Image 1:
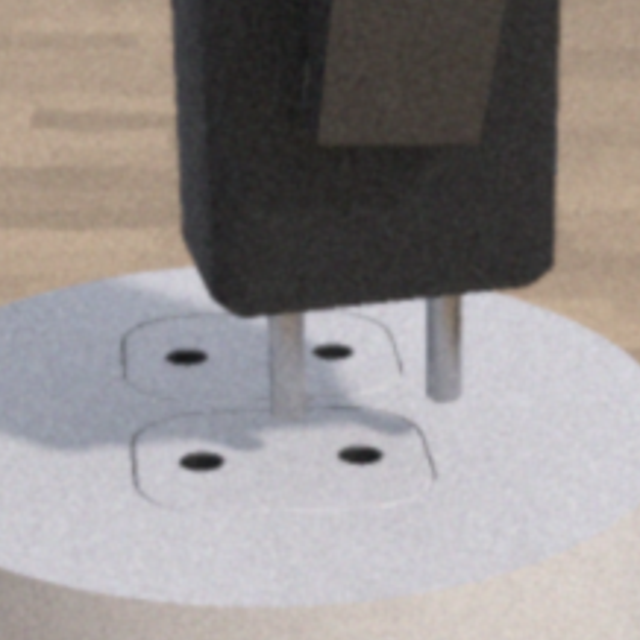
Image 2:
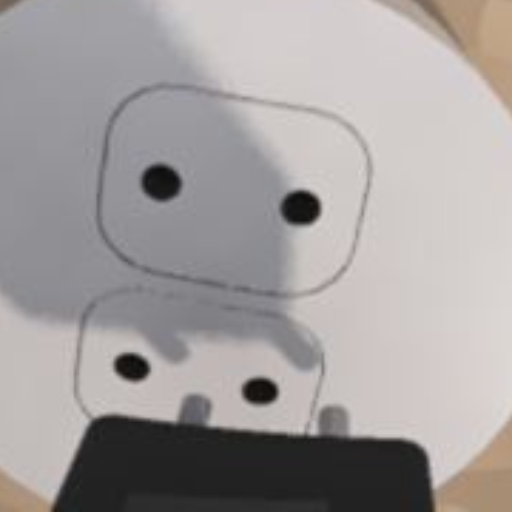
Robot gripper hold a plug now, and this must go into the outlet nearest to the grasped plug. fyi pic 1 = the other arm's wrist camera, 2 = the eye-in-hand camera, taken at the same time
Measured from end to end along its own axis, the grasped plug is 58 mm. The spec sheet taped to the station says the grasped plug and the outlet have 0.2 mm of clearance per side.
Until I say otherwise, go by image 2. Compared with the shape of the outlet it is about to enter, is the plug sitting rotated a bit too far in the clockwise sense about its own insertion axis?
No
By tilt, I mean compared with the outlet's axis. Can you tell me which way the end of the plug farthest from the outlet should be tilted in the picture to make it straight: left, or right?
Right
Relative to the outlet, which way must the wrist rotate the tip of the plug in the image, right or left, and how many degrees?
Left, 1.5 degrees
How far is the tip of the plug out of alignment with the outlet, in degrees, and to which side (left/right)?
1.5 degrees, right
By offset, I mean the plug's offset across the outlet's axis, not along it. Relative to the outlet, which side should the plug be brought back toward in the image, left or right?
Left
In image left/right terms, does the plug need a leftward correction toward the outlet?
Yes
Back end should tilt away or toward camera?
toward
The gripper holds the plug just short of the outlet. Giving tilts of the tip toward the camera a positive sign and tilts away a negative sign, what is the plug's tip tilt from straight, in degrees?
+1.8°
